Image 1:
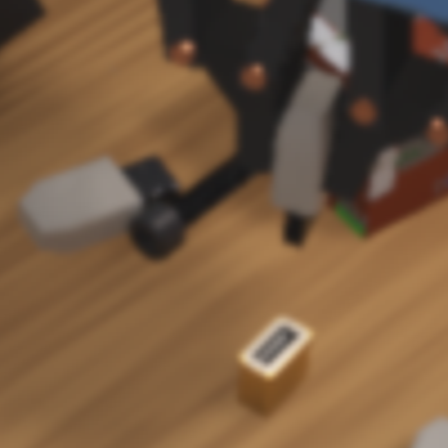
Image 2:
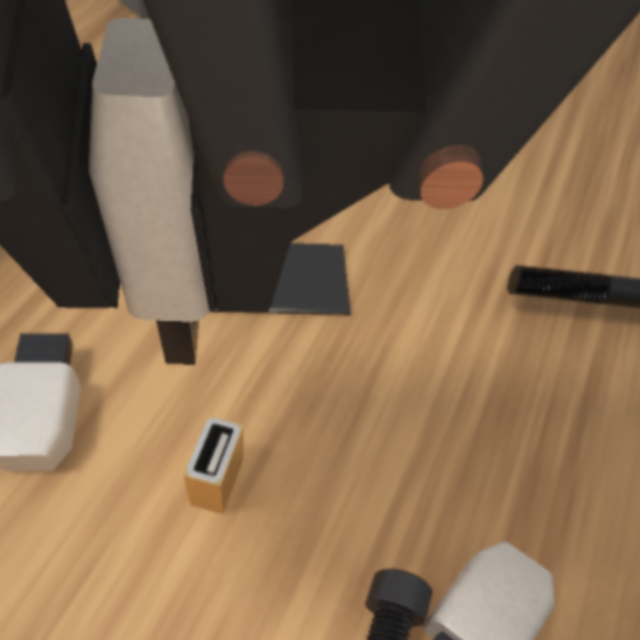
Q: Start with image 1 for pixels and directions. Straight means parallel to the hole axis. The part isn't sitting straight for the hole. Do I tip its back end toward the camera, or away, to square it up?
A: Toward
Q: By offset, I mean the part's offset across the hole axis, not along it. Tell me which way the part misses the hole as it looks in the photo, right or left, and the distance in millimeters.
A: Right, 2.9 millimeters
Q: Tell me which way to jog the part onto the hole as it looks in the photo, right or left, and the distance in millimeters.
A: Left, 2.9 millimeters
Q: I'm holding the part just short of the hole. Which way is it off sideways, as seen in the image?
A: Right.
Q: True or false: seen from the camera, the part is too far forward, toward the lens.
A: False
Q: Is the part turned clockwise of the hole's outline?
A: No.
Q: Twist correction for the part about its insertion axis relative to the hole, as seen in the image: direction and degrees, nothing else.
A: clockwise 16.1°
